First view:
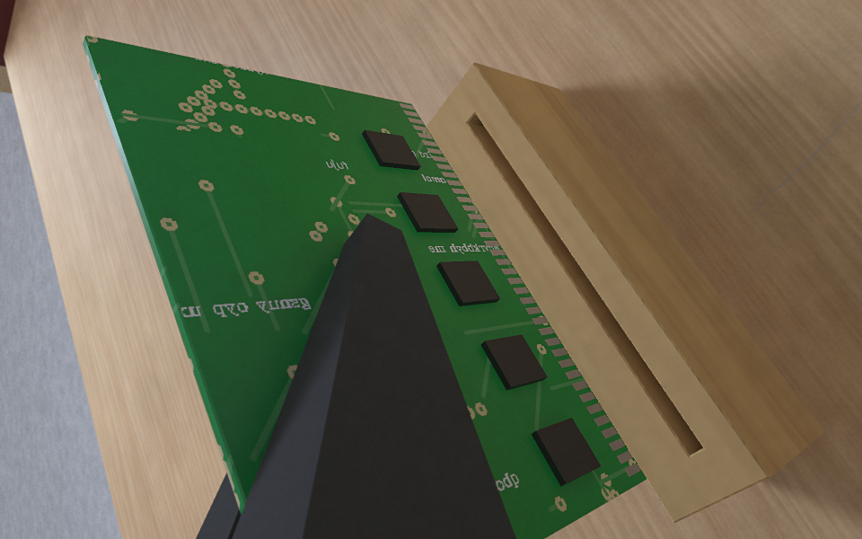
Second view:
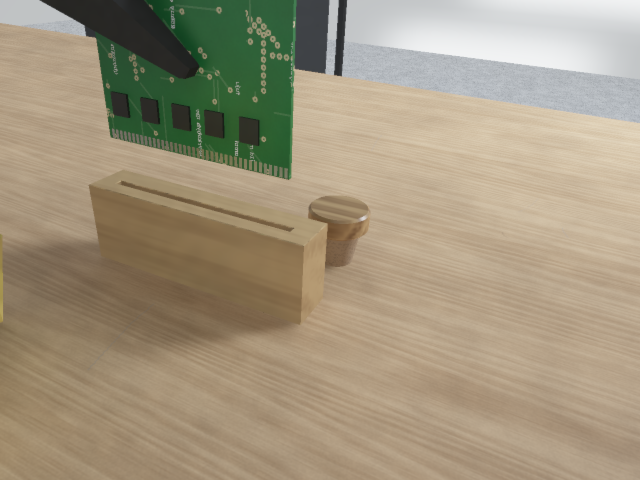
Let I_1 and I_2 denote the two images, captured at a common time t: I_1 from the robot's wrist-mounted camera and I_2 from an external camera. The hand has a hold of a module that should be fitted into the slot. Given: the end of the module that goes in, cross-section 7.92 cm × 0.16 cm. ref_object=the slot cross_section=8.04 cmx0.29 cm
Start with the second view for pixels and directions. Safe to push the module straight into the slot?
Yes. It's lined up and straight, so push it straight in.

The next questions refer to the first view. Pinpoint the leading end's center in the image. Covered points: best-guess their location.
x=509, y=266

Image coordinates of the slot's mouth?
x=568, y=262

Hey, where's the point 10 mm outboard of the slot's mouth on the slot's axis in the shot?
x=538, y=263

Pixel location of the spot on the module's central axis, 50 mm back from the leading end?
x=244, y=278

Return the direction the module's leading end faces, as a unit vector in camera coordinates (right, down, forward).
[0.70, -0.03, 0.71]

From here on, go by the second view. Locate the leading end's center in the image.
x=194, y=156

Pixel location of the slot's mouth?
x=198, y=204

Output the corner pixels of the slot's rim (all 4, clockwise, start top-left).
x=117, y=183, x=122, y=181, x=292, y=227, x=288, y=230

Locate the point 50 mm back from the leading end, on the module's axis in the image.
x=184, y=7

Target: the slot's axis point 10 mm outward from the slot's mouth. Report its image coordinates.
x=197, y=179

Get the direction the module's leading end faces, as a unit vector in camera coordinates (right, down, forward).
[-0.05, 0.87, 0.49]

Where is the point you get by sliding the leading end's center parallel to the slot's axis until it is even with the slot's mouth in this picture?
x=197, y=204

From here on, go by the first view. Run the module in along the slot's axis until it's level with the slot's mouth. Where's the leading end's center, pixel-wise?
x=570, y=263
